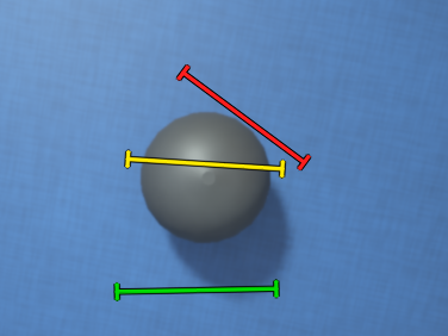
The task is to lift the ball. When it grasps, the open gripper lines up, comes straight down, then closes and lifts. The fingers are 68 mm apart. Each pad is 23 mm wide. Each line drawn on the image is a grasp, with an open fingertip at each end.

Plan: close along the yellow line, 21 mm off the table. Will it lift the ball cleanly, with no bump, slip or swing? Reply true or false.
true
